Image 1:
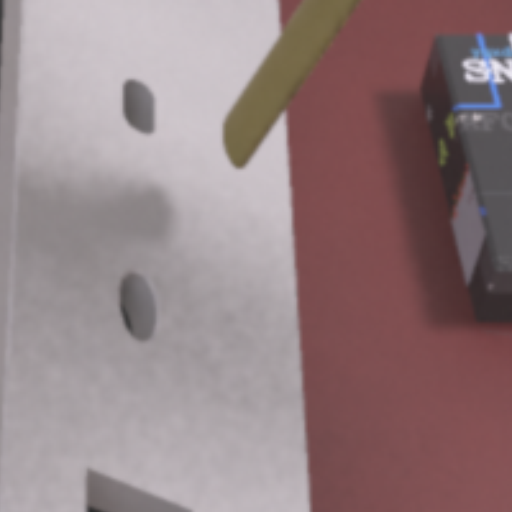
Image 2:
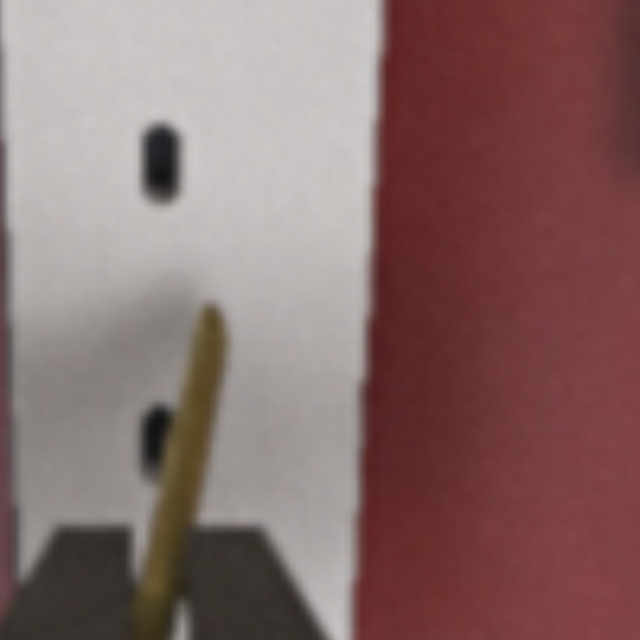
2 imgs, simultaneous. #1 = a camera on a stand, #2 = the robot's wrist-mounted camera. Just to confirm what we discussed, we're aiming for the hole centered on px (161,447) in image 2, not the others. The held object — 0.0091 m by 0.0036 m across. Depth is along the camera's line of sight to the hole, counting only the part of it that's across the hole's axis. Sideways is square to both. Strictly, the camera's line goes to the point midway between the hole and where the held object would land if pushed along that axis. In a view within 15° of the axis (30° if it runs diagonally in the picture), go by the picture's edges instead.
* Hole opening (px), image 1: [139, 304]
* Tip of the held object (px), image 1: [234, 142]
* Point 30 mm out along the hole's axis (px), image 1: [306, 119]
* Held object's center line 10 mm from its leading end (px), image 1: [279, 76]
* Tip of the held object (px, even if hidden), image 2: [211, 342]
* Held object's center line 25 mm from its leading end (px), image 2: [189, 451]
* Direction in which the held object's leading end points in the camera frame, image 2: [0.10, -0.42, 0.90]
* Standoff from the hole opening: 11.7 mm
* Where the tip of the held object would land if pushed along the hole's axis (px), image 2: [207, 299]
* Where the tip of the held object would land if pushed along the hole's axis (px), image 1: [175, 210]
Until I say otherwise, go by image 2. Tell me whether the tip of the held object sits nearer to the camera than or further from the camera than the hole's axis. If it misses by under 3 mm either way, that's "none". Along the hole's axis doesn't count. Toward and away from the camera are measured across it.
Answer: Nearer
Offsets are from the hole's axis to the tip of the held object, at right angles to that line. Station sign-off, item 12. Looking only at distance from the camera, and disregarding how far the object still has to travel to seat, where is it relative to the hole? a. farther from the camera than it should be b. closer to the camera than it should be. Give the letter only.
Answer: b
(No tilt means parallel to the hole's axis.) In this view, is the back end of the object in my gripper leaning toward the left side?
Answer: Yes
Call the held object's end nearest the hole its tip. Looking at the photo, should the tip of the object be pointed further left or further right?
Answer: It should be pointed further left.
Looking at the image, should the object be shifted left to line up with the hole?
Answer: Yes
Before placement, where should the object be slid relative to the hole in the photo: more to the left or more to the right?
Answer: It should be slid more to the left.
